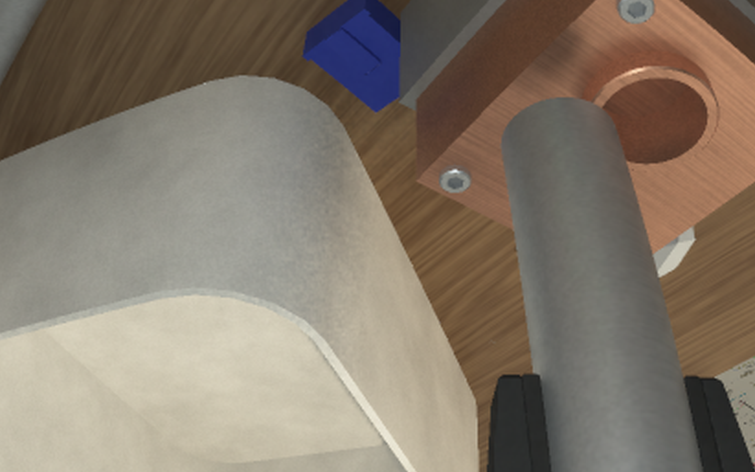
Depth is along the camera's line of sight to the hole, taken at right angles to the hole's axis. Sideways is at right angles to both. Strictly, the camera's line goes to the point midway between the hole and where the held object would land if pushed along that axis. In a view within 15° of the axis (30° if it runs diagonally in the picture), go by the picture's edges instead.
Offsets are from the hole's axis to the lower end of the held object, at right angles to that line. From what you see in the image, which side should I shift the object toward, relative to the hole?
The right
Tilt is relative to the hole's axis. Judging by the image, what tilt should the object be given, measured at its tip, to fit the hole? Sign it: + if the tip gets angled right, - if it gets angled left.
2°
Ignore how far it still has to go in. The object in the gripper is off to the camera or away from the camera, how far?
To the camera, 8.2 mm.
